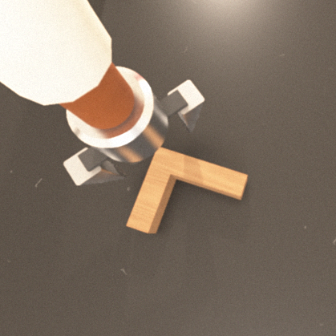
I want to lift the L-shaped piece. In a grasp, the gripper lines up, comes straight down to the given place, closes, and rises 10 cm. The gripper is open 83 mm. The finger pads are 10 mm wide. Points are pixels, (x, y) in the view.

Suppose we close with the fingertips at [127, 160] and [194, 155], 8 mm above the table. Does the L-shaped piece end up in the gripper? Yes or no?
No
